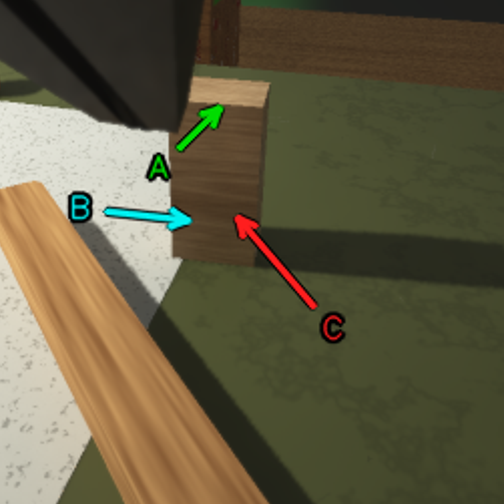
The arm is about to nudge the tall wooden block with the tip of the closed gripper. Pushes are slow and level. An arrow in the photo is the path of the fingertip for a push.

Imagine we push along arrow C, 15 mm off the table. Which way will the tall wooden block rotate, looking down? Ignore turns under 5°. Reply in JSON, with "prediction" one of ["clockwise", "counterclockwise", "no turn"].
{"prediction": "counterclockwise"}
